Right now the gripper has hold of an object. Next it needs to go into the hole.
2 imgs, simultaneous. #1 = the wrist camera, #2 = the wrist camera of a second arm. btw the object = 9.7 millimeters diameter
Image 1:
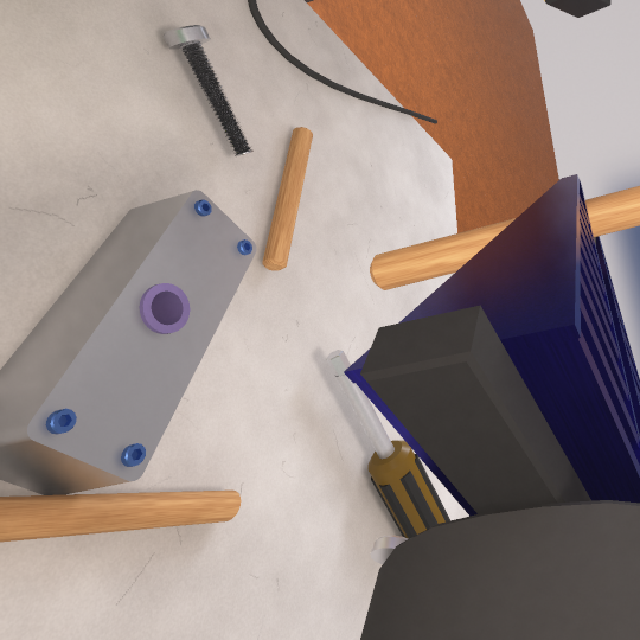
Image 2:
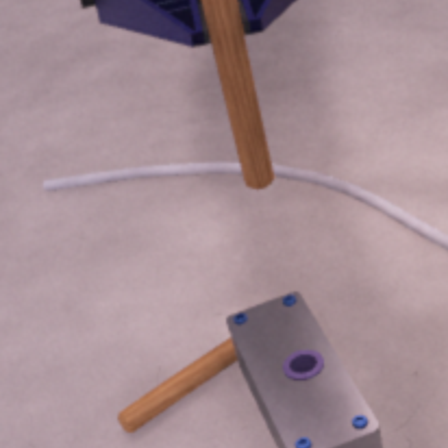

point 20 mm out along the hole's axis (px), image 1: [225, 293]
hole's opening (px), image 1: [167, 308]
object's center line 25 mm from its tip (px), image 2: [245, 117]
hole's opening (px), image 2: [303, 363]
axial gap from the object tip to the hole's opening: 7.15 cm
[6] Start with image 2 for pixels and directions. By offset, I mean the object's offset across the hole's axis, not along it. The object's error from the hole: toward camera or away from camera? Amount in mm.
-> Away from camera, 8.6 mm.
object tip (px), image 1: [376, 273]
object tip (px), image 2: [260, 183]
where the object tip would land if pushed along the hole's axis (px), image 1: [149, 330]
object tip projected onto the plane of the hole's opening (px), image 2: [298, 348]
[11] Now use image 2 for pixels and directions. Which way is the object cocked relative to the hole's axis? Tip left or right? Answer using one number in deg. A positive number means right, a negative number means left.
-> 1
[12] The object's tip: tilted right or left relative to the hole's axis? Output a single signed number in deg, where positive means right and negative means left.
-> 1
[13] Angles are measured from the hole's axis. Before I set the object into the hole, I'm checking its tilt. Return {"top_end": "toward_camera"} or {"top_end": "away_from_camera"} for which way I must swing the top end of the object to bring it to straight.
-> {"top_end": "away_from_camera"}
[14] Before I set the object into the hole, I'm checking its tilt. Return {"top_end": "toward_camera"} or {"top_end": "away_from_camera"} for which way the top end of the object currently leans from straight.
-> {"top_end": "toward_camera"}
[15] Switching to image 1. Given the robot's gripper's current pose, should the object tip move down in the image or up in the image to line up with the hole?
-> up
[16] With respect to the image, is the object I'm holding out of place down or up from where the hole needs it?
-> down
